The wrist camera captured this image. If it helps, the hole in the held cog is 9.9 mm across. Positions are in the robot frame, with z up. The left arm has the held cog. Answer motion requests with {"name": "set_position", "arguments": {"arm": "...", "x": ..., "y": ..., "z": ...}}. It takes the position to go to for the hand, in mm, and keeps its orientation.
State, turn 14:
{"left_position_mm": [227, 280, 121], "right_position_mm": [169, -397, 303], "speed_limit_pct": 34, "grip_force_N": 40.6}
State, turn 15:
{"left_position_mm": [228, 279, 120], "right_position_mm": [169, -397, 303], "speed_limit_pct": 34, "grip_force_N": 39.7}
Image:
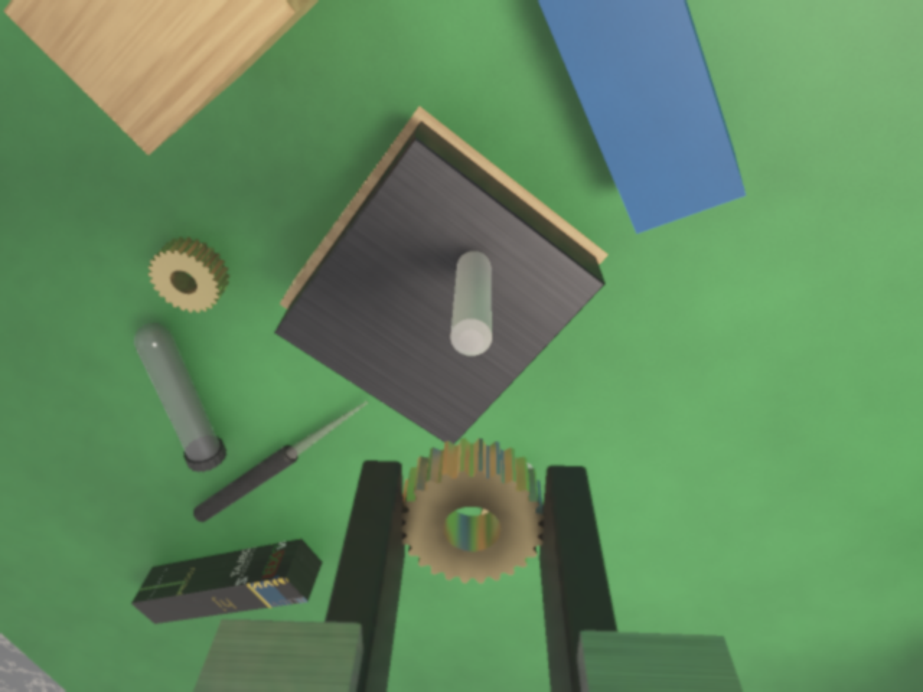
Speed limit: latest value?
34%

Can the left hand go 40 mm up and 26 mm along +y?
{"name": "set_position", "arguments": {"arm": "left", "x": 228, "y": 305, "z": 160}}
